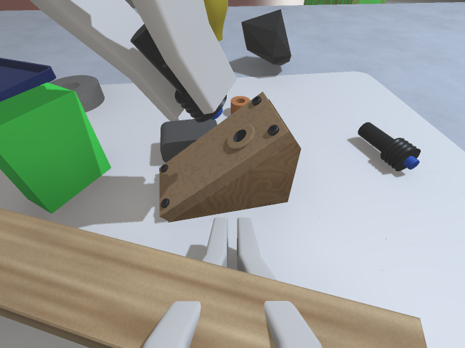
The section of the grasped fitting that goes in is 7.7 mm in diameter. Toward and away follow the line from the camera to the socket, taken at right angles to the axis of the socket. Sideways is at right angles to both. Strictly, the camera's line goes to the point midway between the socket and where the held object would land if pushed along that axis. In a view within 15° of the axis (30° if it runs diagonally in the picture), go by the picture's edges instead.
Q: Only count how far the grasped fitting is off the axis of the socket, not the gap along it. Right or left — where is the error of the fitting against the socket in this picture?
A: Left
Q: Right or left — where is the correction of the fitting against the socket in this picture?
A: Right
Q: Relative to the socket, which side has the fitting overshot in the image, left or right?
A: Left
